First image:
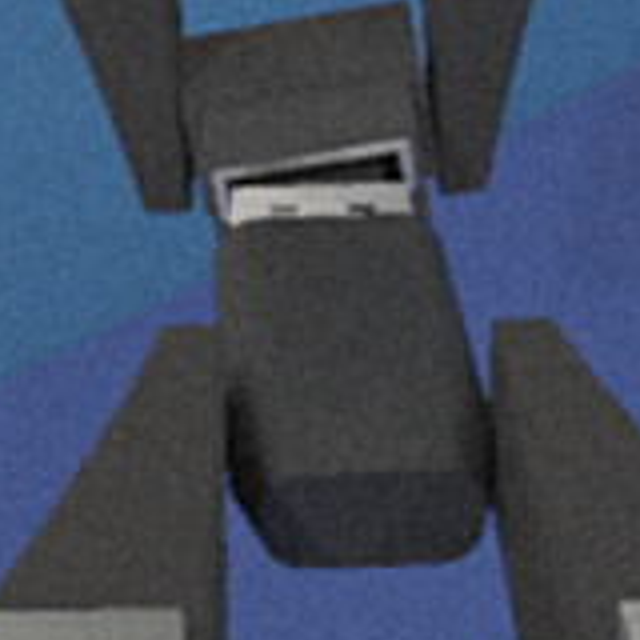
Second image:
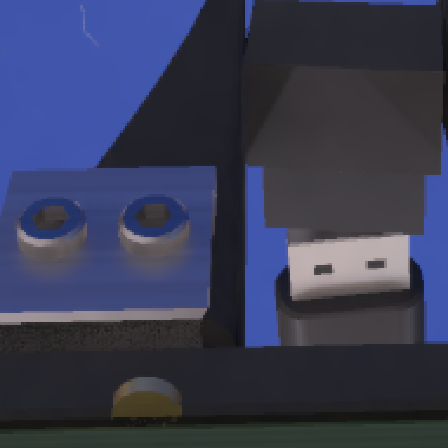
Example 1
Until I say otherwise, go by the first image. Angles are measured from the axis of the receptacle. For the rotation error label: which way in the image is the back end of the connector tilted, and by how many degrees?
Right, 2.2°
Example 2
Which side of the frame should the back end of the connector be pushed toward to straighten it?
Left
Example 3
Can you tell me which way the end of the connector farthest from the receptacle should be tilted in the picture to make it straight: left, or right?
Left
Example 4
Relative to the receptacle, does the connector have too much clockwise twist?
Yes.
